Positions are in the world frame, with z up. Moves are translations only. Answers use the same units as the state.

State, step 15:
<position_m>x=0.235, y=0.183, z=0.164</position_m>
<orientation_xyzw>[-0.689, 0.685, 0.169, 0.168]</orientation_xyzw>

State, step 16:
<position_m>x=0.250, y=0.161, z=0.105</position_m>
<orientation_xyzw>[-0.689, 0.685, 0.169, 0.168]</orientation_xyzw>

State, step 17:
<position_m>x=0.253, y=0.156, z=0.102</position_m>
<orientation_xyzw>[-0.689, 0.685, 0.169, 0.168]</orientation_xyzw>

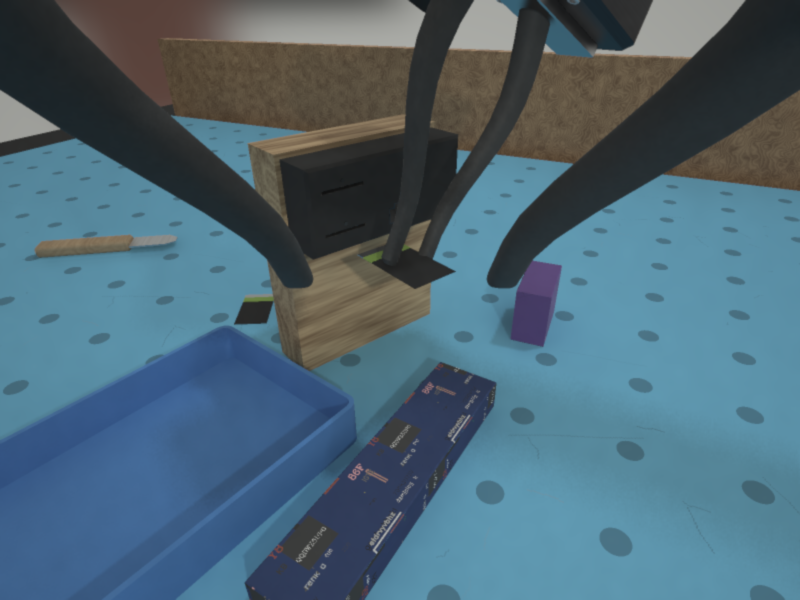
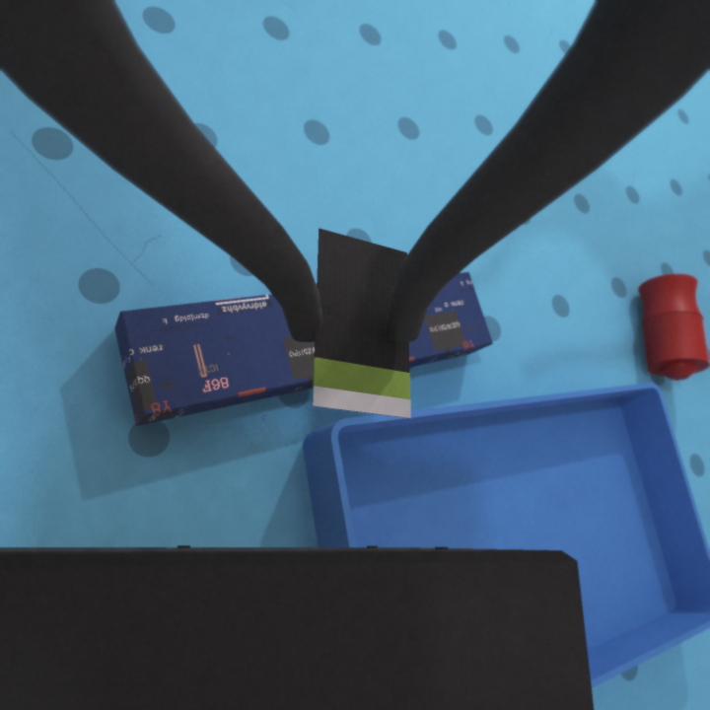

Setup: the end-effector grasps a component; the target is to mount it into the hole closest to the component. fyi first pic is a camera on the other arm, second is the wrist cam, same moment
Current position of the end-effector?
x=0.253, y=0.156, z=0.102
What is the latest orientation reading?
[-0.689, 0.685, 0.169, 0.168]
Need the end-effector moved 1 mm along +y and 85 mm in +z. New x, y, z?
x=0.253, y=0.157, z=0.187
